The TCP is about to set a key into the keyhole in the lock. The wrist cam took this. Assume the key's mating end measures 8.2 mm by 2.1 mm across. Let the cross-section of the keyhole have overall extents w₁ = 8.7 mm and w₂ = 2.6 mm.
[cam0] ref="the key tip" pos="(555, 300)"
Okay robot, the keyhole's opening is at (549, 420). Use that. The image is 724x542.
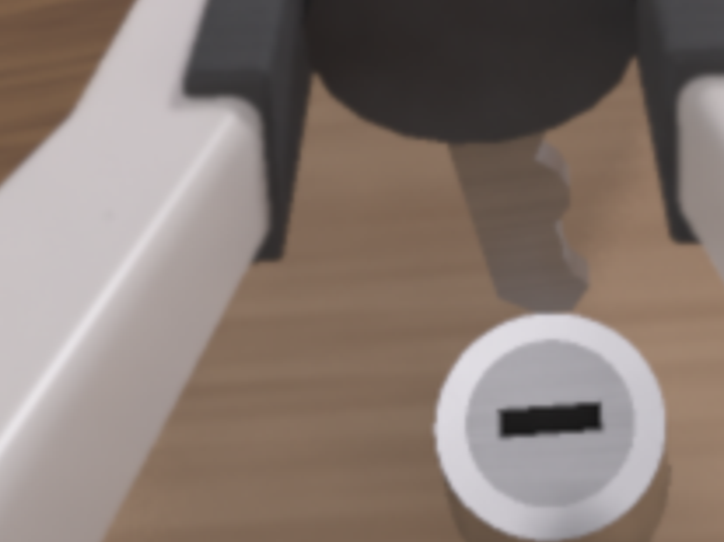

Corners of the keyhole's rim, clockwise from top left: (497, 409), (600, 401), (603, 431), (498, 439)
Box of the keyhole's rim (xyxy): [497, 401, 603, 439]
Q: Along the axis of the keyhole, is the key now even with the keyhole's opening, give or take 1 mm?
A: No
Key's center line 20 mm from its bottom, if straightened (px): (535, 132)
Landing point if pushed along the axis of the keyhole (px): (570, 418)
